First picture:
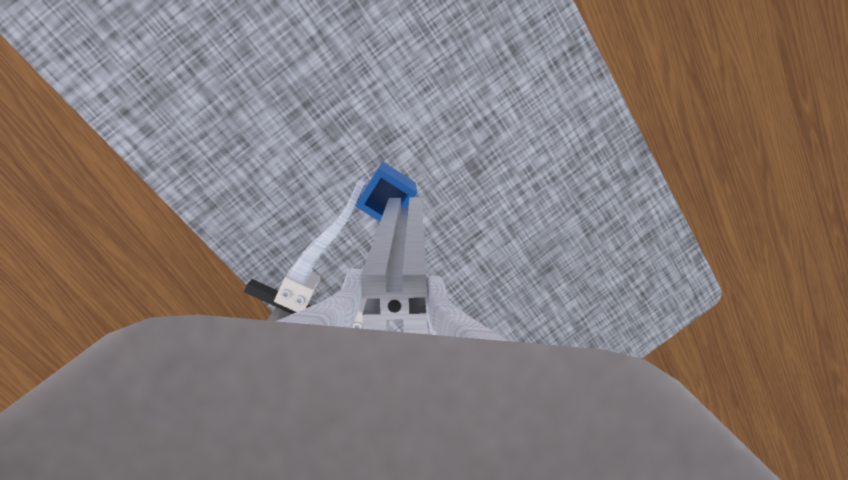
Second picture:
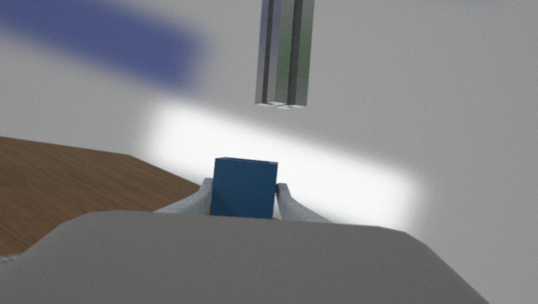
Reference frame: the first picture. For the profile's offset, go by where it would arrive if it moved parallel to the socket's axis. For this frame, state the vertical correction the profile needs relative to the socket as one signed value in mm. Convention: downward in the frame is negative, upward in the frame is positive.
+3.4 mm
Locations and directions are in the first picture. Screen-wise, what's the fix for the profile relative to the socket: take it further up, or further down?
Take it further up on the screen.
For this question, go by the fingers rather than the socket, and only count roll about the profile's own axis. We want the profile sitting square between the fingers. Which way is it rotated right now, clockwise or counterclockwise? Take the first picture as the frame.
Right now it's rotated counterclockwise, by 7°.
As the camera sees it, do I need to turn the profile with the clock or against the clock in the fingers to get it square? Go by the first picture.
with
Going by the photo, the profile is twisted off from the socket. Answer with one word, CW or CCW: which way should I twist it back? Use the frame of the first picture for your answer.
CW
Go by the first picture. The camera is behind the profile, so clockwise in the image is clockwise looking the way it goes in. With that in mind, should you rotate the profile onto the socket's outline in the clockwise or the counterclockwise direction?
Rotate it in the clockwise direction.
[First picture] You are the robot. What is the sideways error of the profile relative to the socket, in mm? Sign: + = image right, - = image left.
+9.7 mm
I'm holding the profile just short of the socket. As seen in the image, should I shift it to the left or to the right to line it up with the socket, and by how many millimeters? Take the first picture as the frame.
To the left, 9.7 mm
